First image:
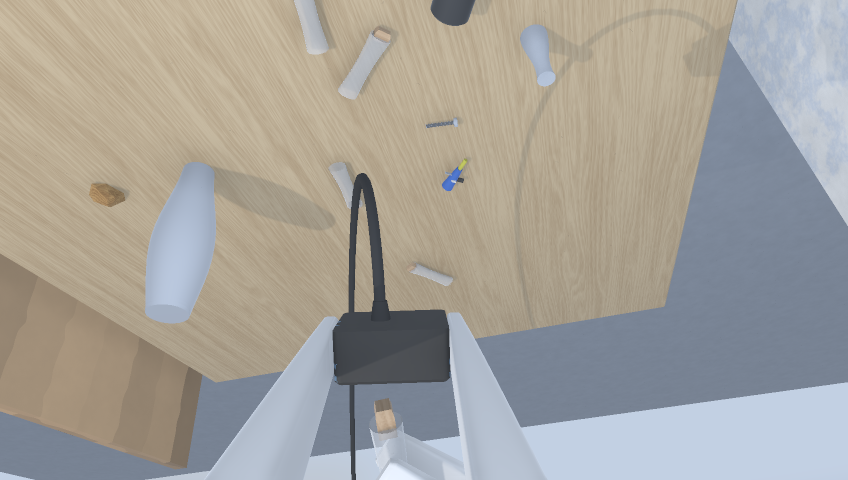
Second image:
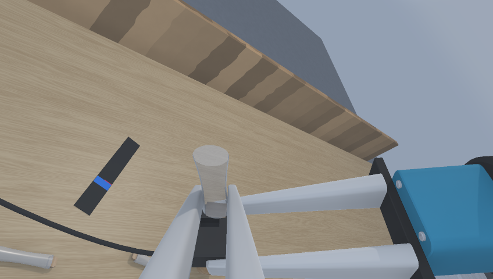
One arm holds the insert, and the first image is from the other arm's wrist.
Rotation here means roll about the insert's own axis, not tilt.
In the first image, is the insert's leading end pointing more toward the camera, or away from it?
toward
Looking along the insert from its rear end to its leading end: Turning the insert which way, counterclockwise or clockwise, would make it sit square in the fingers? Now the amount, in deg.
counterclockwise, 7°
